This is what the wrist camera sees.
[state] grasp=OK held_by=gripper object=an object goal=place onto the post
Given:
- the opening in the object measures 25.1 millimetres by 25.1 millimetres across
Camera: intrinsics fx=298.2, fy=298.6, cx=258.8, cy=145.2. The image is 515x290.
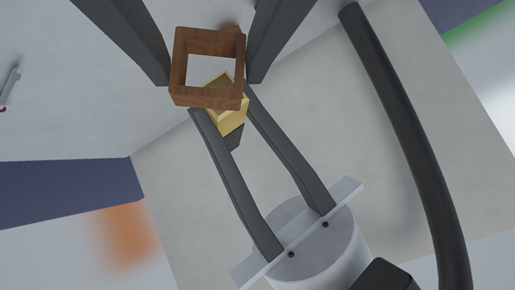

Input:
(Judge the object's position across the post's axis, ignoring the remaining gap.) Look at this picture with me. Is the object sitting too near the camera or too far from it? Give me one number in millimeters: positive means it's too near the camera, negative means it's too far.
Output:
-7.8 mm

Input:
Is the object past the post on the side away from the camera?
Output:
Yes

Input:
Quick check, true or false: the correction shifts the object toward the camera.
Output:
True

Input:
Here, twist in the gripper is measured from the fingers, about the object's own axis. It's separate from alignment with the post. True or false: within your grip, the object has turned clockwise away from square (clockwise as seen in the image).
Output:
True

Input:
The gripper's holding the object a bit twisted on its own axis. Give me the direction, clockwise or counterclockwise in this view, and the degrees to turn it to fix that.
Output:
Counterclockwise, 7°

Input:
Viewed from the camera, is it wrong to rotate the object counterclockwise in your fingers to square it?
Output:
No

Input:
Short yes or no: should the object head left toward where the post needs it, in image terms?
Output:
No

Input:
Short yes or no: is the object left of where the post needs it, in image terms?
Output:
Yes
